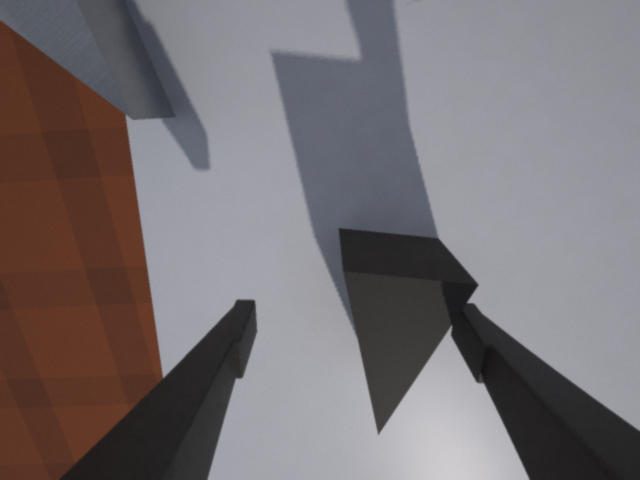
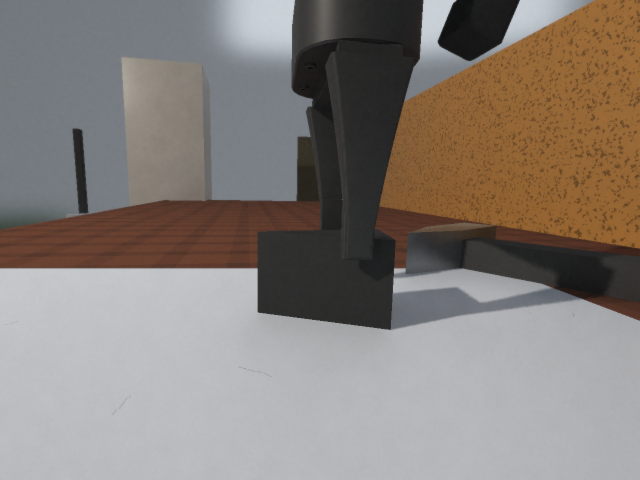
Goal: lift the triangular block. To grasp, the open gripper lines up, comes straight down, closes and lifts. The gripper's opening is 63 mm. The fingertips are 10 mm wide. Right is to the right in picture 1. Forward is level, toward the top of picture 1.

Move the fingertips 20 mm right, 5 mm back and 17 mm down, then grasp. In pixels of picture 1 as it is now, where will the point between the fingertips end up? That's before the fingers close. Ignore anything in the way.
(405, 305)

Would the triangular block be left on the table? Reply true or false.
false

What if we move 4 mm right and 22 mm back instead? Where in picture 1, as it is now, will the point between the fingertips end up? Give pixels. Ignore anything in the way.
(363, 374)

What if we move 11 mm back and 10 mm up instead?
(355, 367)

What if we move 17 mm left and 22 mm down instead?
(306, 286)

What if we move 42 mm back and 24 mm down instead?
(346, 372)

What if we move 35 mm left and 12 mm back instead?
(247, 348)
